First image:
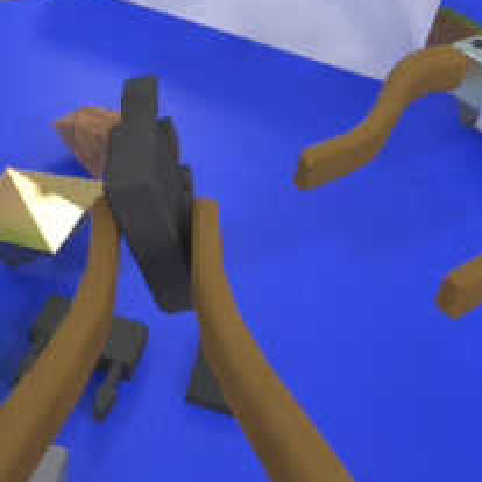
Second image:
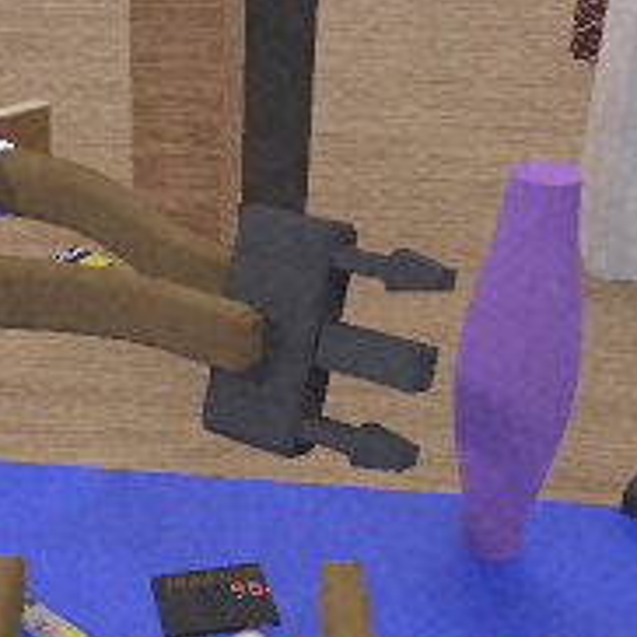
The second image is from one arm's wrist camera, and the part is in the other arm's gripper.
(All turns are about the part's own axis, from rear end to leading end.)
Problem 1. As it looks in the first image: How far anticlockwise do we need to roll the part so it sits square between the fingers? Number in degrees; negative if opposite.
-17.7
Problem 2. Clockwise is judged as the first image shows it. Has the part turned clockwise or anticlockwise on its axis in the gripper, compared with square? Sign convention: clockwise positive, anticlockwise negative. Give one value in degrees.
-17.7
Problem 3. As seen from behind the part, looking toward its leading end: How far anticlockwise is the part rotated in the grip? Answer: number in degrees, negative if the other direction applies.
17.7
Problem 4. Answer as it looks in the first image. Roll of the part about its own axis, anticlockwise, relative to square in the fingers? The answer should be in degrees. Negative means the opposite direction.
17.7
